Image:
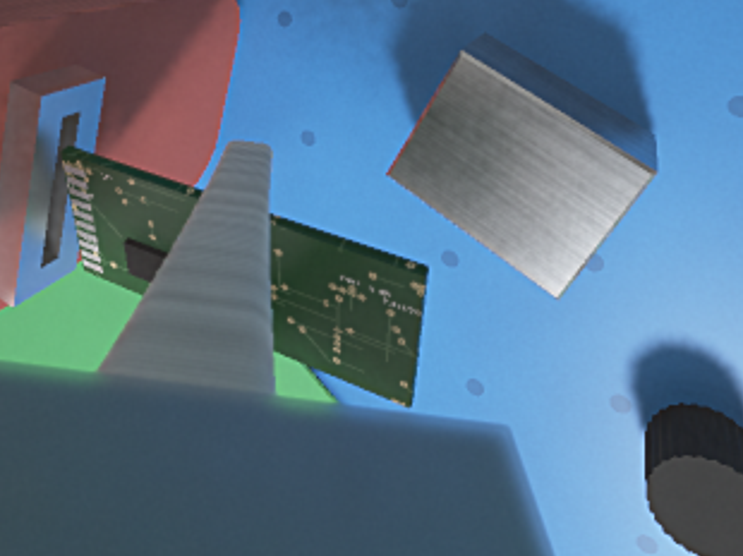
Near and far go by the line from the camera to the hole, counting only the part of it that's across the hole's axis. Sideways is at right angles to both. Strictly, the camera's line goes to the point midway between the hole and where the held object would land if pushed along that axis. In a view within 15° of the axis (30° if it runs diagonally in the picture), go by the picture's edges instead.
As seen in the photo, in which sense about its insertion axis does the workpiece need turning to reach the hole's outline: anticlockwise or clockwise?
clockwise
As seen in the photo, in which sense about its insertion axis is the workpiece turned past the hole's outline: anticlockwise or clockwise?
anticlockwise
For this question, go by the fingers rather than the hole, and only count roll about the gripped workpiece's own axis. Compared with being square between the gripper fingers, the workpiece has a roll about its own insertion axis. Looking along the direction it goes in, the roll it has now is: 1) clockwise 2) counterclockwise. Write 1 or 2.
2
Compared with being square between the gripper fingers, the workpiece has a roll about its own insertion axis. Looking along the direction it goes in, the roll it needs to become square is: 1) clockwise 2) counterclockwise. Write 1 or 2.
1
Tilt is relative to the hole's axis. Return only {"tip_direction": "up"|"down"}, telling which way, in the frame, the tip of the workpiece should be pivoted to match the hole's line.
{"tip_direction": "up"}
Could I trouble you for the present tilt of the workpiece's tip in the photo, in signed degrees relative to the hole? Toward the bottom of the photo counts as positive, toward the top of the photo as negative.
+7°
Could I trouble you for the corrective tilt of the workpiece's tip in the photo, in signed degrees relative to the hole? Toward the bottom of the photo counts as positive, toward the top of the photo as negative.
-7°
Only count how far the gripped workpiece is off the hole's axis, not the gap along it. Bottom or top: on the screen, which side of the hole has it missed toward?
bottom
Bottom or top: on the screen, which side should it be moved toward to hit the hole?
top
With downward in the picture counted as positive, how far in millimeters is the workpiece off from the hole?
+1.2 mm
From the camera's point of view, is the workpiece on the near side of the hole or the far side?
The far side.
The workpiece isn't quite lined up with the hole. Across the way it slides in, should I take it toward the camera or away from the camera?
toward
